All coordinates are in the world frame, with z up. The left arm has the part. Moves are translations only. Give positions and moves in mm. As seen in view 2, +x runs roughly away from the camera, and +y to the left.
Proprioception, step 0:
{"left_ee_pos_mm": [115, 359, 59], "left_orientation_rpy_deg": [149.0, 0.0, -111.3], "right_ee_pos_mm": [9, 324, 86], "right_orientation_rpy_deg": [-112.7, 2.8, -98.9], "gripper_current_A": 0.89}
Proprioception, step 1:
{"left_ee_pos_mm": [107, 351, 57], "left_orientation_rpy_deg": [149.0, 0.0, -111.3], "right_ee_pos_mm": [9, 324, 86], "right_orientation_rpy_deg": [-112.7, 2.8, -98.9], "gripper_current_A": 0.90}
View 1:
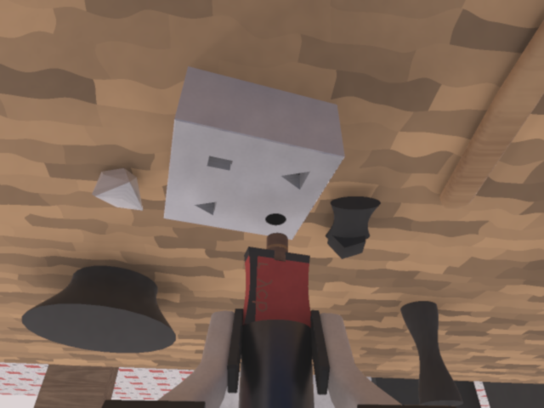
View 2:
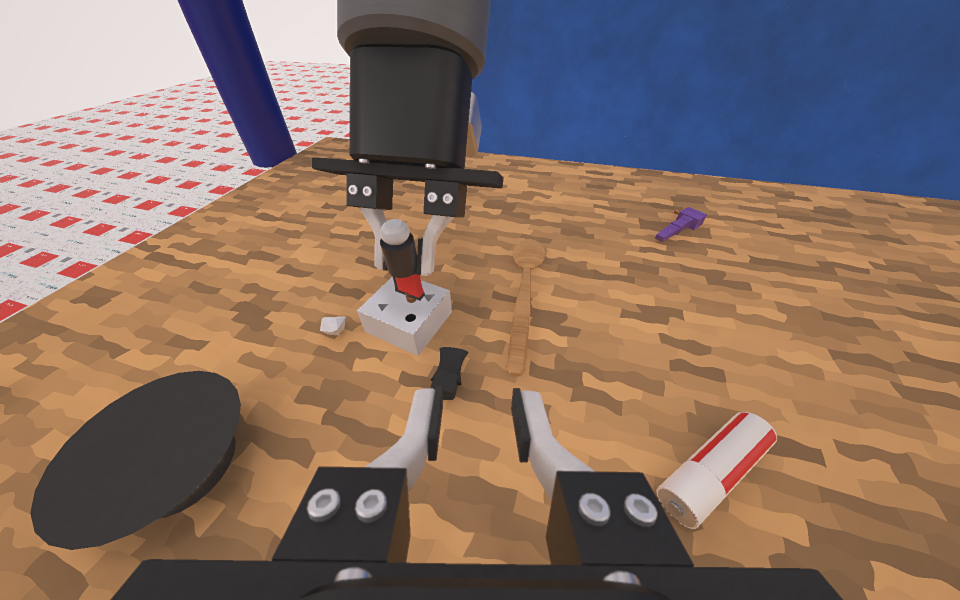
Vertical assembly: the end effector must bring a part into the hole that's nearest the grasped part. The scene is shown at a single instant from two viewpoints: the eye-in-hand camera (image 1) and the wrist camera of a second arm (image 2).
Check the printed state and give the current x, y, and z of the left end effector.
[107, 351, 57]
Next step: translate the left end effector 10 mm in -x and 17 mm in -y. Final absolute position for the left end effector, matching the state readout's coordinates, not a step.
[97, 334, 57]
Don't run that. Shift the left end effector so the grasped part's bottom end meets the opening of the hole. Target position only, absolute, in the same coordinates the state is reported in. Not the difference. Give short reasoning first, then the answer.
Now at [107, 351, 57]
Move by [-5, 2, -11]
x: 107 - 5 = 102
y: 351 + 2 = 353
z: 57 - 11 = 46
Answer: [102, 353, 46]
